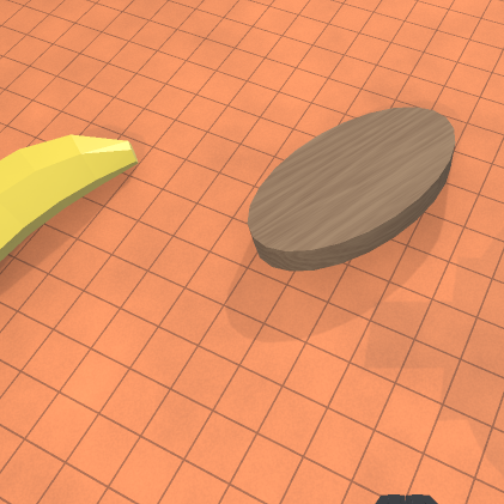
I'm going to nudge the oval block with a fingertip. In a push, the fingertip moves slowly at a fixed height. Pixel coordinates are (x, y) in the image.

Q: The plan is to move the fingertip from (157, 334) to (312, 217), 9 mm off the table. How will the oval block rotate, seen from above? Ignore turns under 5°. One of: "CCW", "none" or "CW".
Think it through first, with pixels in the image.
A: In the image, it goes mostly right.
The center of mass is at (355, 185).
The push's line passes through the center of mass.
Pushing right, through the center of mass, slides it with almost no turn.
Answer: none
